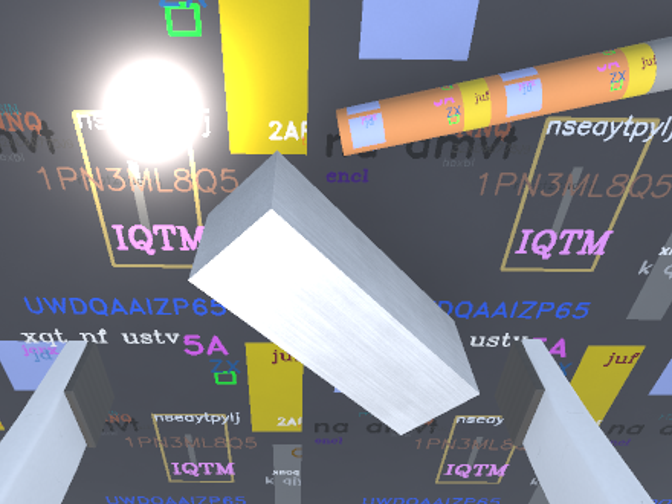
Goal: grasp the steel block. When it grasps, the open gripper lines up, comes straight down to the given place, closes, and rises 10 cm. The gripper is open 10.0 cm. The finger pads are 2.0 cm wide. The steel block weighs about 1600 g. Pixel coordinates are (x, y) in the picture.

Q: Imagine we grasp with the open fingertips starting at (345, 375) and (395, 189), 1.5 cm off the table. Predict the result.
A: It swings in the fingers, since they grip too far from its center of mass.
